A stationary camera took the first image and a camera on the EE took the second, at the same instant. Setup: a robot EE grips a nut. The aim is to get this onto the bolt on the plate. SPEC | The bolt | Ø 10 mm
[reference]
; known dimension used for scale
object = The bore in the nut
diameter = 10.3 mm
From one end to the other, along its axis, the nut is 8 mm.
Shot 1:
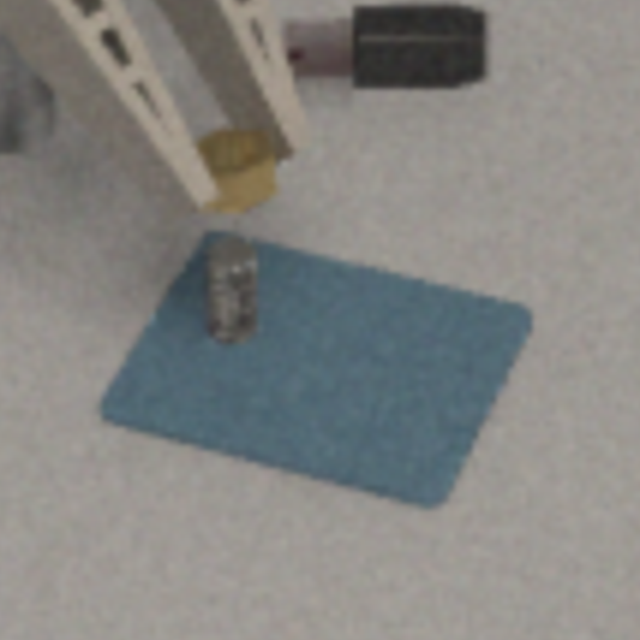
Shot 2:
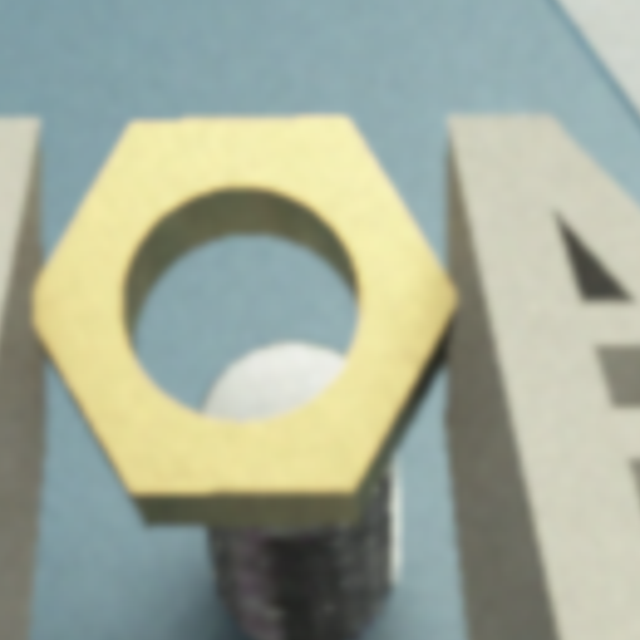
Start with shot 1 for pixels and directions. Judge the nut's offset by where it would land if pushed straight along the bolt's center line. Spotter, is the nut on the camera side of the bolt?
No

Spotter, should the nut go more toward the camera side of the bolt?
Yes

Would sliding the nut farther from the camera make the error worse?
Yes

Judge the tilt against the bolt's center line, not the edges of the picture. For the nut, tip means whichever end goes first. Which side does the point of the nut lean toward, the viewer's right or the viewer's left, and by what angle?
The viewer's right, 6°

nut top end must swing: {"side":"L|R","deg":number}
{"side":"R","deg":6}

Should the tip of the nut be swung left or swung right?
It should be swung left.

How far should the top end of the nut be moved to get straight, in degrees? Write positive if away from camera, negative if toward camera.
-7°
